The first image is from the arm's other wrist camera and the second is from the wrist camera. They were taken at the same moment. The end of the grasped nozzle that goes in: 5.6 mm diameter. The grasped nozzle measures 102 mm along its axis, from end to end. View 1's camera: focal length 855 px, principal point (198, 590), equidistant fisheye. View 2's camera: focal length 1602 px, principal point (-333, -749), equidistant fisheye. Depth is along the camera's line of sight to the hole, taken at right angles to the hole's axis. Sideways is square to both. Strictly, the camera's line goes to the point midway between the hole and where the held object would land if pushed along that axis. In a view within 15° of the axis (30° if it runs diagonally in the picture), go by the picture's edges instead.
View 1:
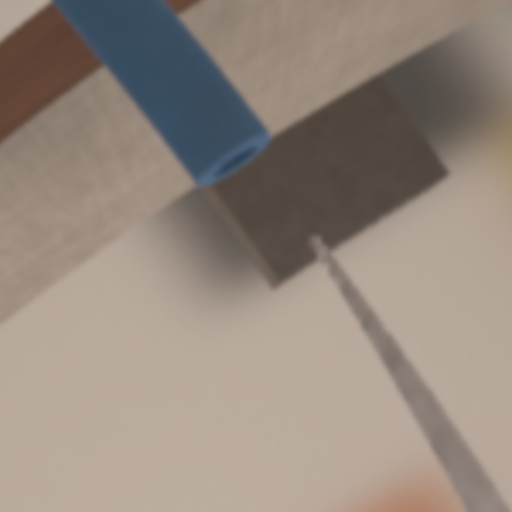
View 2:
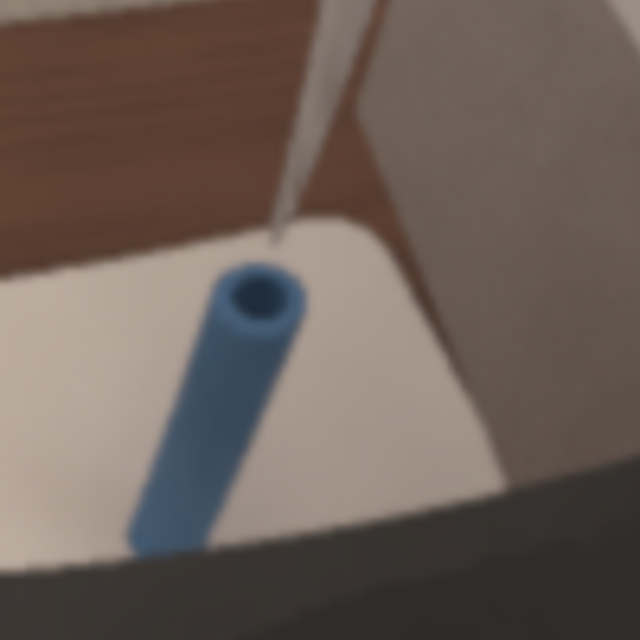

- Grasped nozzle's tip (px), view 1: (311, 236)
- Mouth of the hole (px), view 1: (235, 161)
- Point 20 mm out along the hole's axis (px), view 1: (337, 304)
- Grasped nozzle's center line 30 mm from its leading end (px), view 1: (457, 459)
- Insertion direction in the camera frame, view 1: [-0.57, -0.79, -0.21]
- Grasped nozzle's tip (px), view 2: (274, 242)
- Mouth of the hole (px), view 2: (260, 297)
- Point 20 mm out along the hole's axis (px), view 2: (302, 172)
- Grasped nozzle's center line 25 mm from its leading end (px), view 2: (330, 64)
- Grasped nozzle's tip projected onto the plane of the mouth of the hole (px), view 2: (248, 314)
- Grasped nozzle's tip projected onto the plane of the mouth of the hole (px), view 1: (248, 149)
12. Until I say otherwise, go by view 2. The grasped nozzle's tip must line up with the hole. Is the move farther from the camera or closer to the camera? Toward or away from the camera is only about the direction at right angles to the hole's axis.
Farther
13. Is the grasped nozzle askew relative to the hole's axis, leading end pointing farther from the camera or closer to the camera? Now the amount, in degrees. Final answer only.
0°
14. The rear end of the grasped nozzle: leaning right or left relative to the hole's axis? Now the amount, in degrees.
0°
